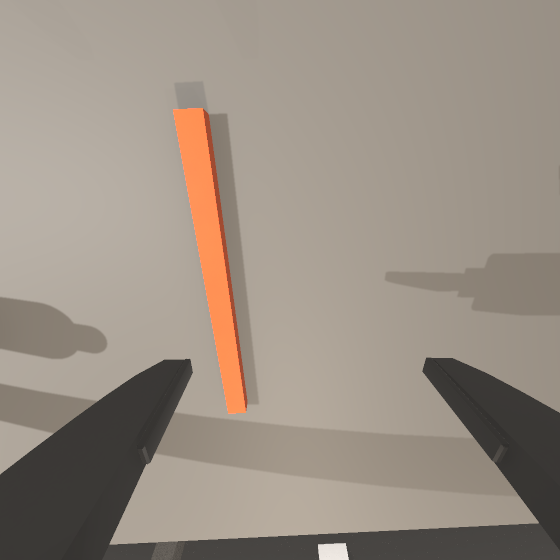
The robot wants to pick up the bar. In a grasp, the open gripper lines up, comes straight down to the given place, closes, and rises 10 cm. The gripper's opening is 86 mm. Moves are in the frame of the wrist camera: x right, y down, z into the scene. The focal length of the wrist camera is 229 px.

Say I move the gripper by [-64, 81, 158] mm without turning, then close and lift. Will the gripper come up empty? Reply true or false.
false

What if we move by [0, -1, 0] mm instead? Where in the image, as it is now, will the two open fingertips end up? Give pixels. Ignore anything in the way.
[192, 361] and [423, 360]

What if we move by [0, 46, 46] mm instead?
[222, 415] and [373, 414]

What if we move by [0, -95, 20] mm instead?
[209, 142] and [395, 141]

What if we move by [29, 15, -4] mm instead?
[268, 412] and [510, 411]

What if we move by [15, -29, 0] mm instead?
[231, 287] and [464, 286]

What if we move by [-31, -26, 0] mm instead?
[107, 295] and [339, 294]

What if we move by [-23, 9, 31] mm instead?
[170, 360] and [339, 359]

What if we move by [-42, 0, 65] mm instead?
[165, 328] and [296, 327]
